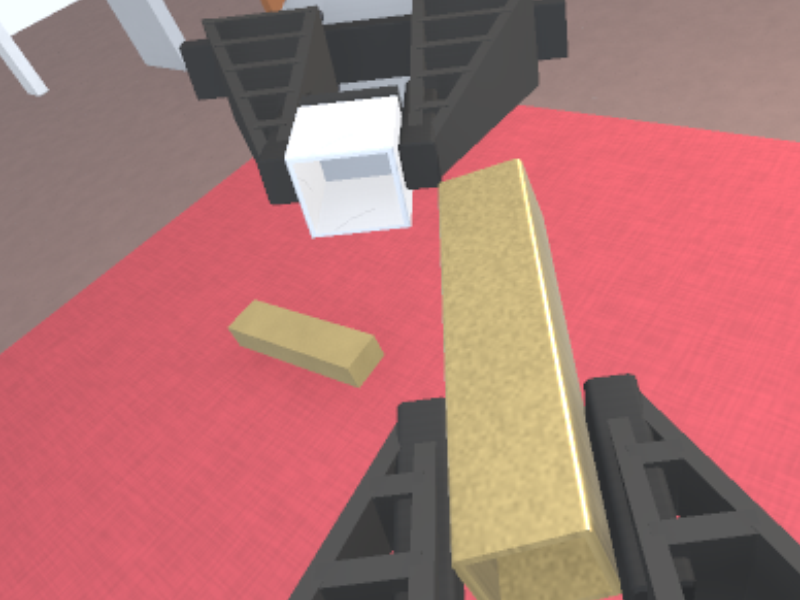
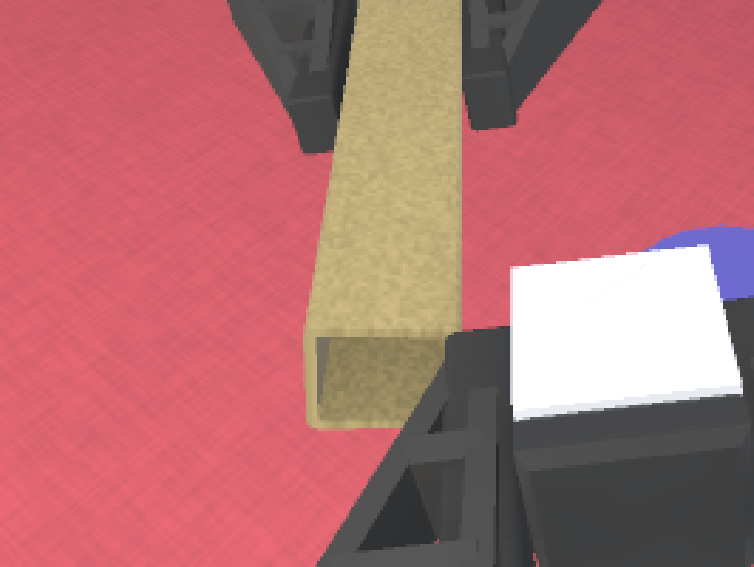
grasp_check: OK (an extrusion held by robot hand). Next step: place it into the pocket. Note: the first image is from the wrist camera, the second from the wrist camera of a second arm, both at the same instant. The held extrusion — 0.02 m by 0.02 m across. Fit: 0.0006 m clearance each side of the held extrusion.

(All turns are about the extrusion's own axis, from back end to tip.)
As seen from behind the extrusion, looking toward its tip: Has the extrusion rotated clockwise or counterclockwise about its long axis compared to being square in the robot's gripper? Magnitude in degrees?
13 deg counterclockwise
